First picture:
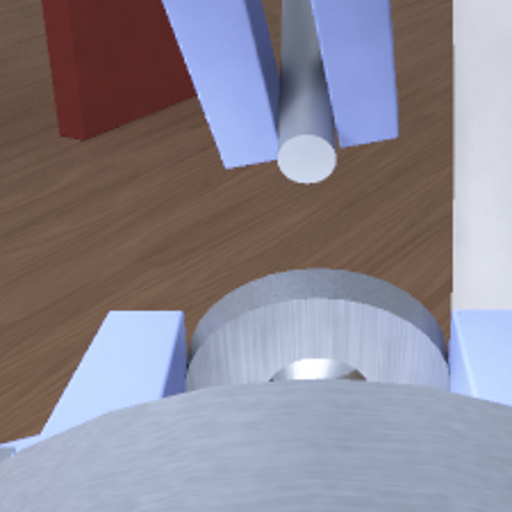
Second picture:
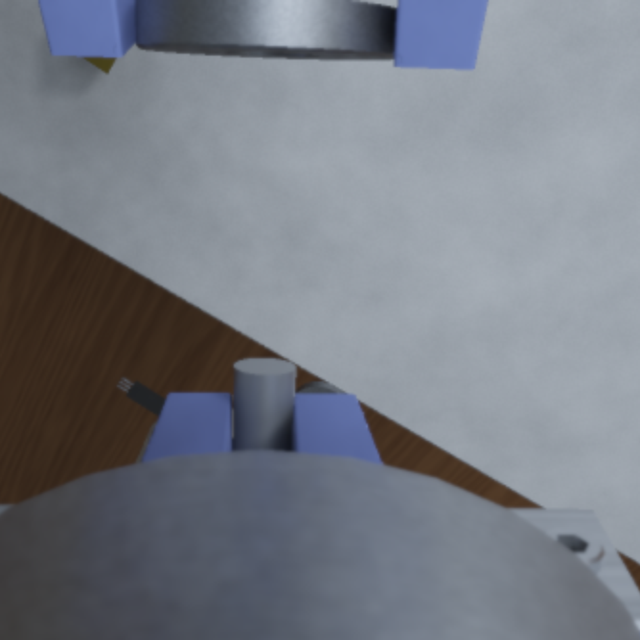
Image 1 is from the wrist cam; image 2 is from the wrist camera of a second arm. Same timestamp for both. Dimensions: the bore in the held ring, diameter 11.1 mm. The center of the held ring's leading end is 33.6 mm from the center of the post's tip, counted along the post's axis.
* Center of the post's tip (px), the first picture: (306, 159)
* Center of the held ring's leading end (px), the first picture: (318, 363)
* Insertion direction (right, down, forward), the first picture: [-0.01, -0.77, 0.64]
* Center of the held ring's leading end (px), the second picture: (267, 54)
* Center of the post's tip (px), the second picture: (265, 366)
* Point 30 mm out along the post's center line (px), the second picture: (274, 91)
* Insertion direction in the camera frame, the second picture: [-0.03, 0.92, 0.39]
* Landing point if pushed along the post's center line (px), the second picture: (257, 362)
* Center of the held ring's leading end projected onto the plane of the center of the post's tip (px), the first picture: (316, 168)
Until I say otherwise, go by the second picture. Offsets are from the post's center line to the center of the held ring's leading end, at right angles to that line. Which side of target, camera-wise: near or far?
Far.
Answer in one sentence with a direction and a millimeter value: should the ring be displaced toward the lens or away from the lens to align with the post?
It should be displaced 1.6 mm toward the lens.
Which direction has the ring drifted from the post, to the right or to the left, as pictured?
It has drifted to the left.
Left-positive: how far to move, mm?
-0.9 mm
